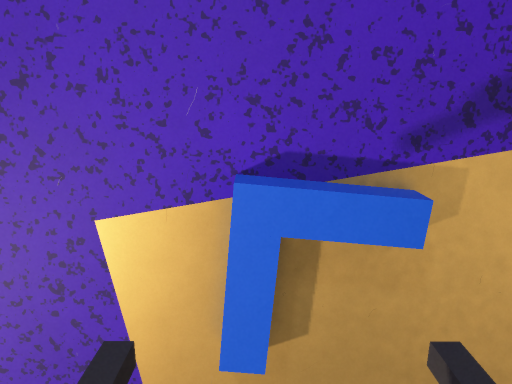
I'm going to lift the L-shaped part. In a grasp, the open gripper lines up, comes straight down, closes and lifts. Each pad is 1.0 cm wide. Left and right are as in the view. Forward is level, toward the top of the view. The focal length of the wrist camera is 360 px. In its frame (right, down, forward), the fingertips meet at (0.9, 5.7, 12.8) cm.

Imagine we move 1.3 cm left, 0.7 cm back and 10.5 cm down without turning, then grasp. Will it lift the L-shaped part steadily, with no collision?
Yes

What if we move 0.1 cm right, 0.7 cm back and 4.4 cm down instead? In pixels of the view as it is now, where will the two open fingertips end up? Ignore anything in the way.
(168, 303) and (386, 303)
